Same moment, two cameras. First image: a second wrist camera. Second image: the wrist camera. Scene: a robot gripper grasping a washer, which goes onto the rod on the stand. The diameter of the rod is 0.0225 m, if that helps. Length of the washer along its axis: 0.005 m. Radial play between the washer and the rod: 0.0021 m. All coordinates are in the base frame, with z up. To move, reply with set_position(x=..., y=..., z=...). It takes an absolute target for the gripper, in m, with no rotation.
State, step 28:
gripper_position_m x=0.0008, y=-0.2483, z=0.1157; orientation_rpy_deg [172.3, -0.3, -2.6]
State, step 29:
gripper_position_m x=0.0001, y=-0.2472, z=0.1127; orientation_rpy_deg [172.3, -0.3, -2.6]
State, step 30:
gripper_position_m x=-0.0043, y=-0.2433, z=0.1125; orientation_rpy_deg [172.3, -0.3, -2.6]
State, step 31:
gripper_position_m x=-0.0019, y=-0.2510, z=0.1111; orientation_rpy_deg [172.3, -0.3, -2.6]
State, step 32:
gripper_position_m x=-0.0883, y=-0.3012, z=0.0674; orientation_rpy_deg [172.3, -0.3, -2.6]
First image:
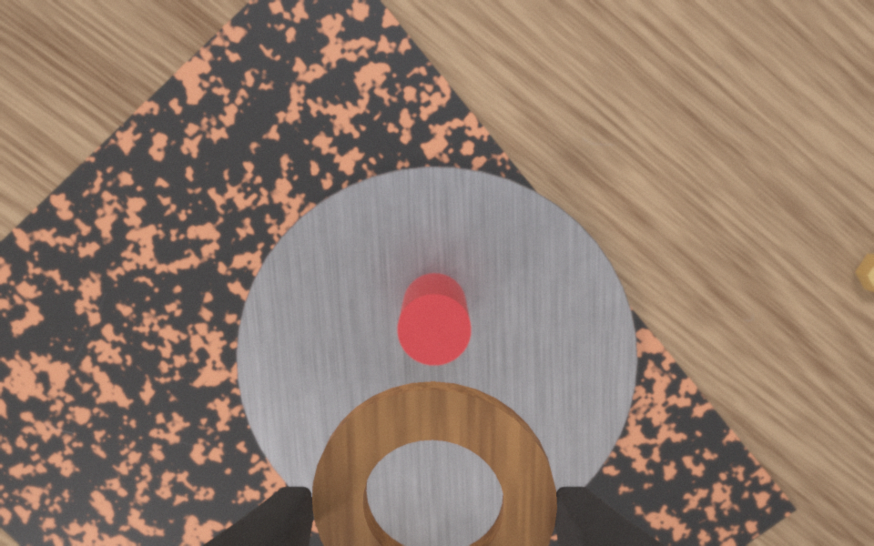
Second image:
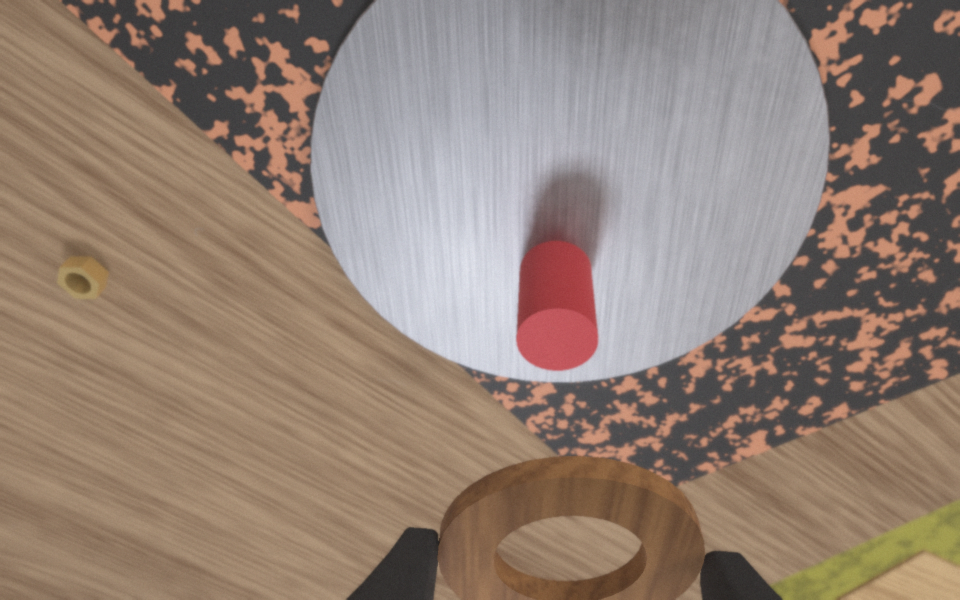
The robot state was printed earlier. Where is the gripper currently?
x=-0.0883, y=-0.3012, z=0.0674
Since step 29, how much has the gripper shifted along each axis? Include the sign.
x=-0.0884, y=-0.0540, z=-0.0453
